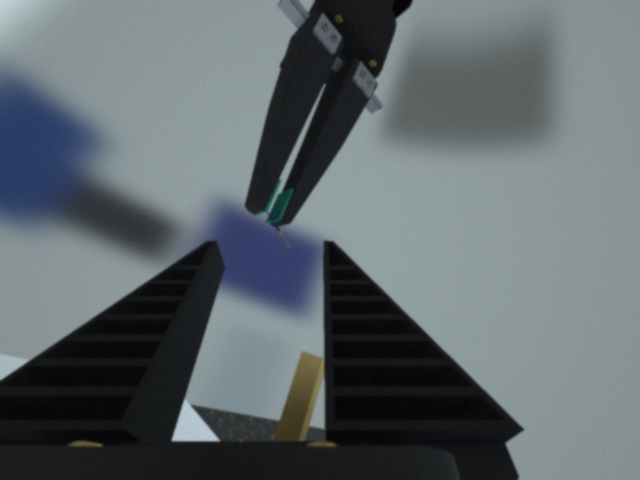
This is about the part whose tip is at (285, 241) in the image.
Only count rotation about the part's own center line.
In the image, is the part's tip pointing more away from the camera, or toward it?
toward

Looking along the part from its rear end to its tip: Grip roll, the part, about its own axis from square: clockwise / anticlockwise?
anticlockwise

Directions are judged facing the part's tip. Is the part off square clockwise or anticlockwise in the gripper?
clockwise

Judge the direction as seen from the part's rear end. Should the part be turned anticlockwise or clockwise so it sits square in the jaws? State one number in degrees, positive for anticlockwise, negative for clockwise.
-23

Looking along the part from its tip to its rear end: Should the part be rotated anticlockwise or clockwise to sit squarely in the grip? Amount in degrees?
23° anticlockwise
